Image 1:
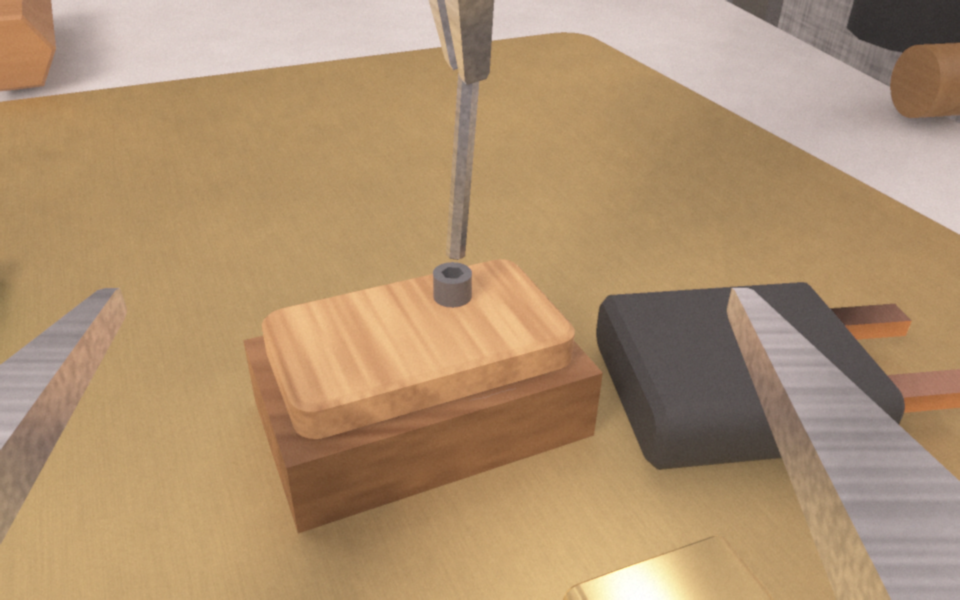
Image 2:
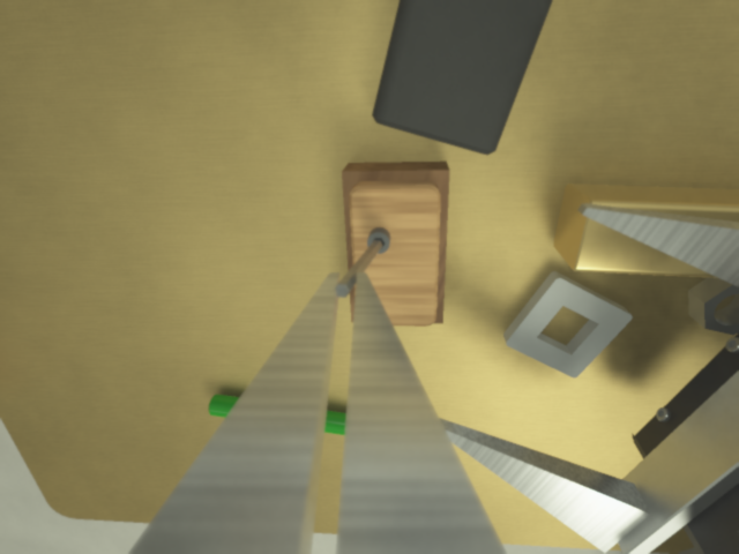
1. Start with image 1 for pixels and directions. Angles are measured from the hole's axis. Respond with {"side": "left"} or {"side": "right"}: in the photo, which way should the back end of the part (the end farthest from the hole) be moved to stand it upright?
{"side": "left"}
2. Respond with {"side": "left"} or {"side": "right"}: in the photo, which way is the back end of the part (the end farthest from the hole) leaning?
{"side": "right"}
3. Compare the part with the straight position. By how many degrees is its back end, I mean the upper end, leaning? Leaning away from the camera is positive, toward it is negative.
+8°
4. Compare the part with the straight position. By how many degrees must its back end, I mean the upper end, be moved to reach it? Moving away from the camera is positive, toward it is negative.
-8°
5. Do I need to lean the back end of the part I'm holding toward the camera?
Yes.
